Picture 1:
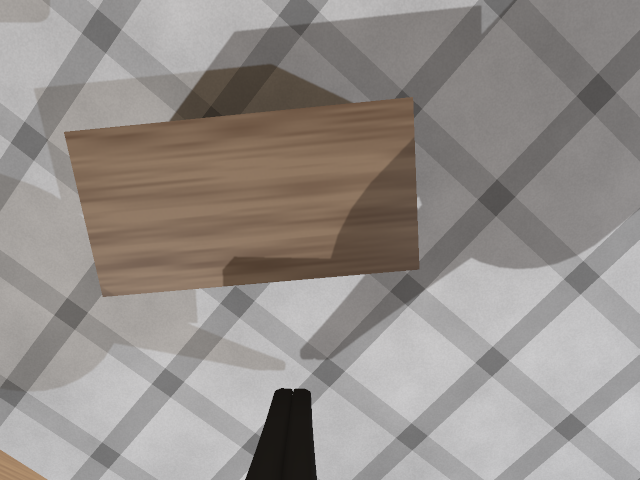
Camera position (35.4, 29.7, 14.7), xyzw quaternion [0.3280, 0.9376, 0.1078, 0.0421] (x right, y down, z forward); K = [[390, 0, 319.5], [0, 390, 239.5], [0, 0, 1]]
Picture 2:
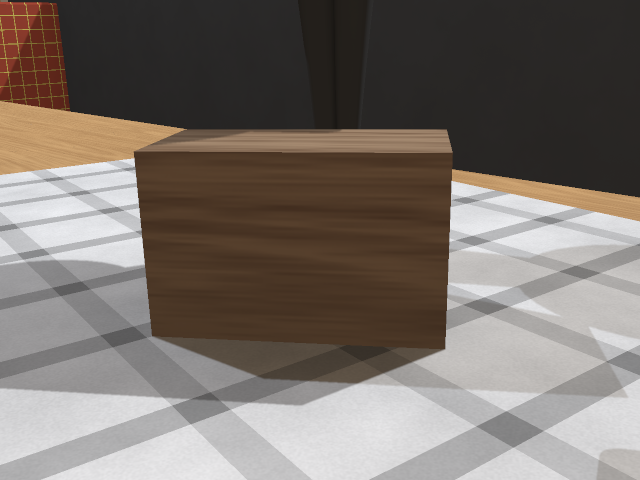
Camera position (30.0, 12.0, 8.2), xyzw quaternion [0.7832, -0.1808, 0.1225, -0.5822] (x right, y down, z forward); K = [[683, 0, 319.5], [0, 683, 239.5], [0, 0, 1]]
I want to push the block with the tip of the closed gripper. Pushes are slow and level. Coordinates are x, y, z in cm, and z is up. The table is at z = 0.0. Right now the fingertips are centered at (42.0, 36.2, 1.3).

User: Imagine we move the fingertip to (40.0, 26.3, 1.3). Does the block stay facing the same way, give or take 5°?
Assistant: No
